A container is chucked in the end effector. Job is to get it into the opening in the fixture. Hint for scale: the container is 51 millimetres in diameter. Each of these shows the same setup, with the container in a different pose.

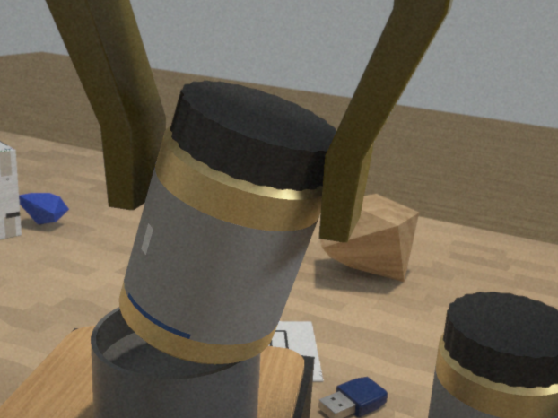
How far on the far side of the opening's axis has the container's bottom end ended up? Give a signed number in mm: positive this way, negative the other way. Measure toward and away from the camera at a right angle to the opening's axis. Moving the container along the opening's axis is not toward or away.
-5.4
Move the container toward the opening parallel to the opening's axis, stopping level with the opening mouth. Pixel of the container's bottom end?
x=197, y=339
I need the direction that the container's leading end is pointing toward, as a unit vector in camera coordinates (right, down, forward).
[-0.34, 0.87, 0.35]

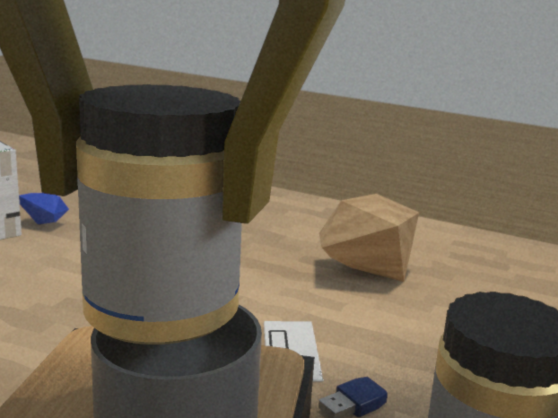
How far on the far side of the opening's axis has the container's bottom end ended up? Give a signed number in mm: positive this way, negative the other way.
6.9
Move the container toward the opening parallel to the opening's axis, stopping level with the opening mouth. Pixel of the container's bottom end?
x=162, y=321
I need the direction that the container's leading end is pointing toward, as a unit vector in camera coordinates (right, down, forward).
[-0.08, 0.95, 0.31]

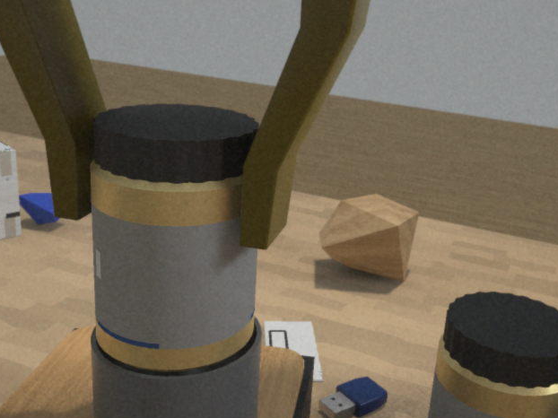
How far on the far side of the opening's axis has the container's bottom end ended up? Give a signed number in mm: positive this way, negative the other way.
-0.4
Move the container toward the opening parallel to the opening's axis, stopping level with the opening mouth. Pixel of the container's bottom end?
x=176, y=331
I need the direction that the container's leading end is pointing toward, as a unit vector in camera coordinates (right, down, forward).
[-0.08, 0.95, 0.31]

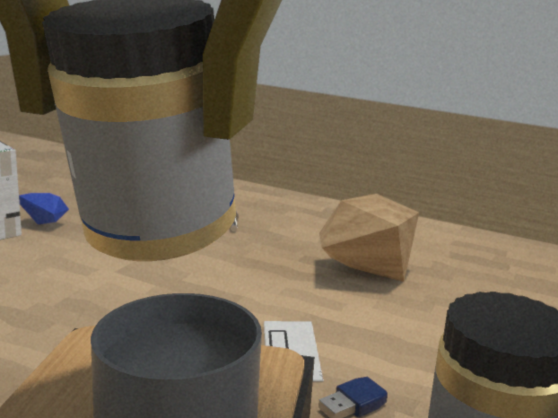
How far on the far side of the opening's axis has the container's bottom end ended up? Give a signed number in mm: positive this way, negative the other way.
18.9
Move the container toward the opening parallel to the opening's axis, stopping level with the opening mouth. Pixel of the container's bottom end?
x=162, y=305
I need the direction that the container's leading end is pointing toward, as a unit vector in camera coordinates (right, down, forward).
[0.01, 0.88, 0.47]

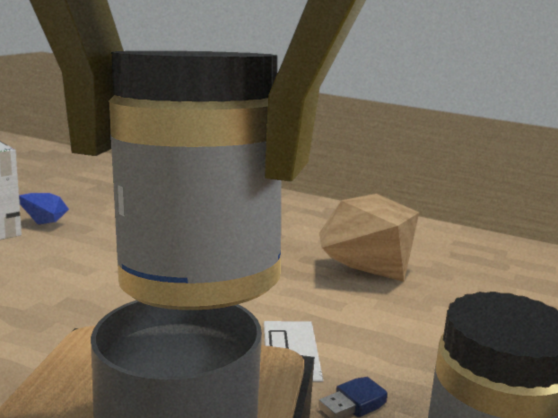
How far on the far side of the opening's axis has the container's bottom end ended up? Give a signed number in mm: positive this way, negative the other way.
-3.8
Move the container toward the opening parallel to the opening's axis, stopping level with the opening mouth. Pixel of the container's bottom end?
x=200, y=336
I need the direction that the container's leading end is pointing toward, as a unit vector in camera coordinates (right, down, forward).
[-0.02, 0.97, 0.22]

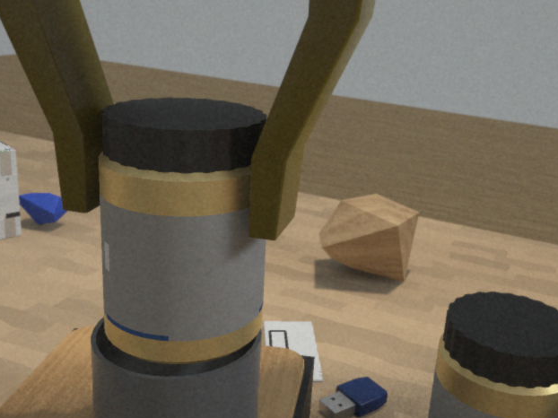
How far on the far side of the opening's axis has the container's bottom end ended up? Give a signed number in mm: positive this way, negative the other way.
-1.0
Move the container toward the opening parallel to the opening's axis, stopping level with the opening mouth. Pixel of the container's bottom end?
x=185, y=332
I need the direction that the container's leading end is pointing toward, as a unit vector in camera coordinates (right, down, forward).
[-0.07, 0.95, 0.30]

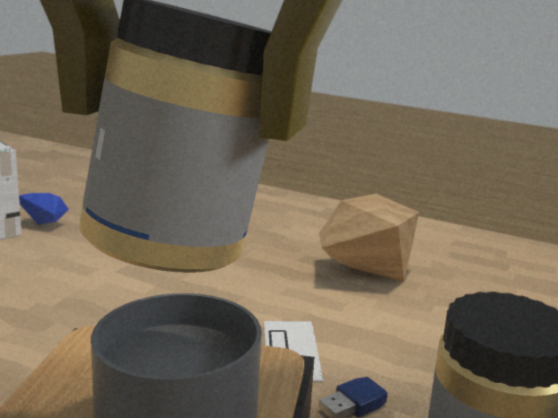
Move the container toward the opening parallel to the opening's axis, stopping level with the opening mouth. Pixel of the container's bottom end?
x=162, y=331
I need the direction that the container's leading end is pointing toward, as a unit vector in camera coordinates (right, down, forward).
[-0.25, 0.94, 0.22]
